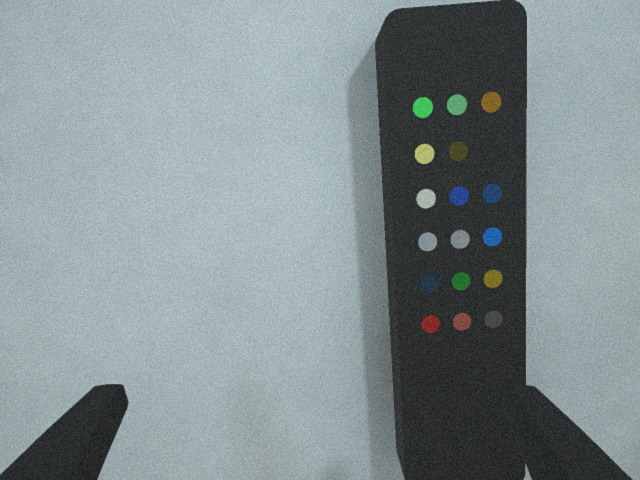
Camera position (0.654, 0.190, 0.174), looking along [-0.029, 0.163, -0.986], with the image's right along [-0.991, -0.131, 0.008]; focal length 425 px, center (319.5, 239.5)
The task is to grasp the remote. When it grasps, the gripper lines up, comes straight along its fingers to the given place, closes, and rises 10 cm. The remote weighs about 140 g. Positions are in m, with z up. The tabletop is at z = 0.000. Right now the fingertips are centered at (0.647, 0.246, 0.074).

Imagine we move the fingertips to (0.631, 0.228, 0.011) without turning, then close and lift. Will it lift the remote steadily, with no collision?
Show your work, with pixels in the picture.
Open fingertips: (241, 272) and (484, 273)
Their height above the table: 0.011 m
Way in: a finger hits the remote at (501, 294).
Answer: No
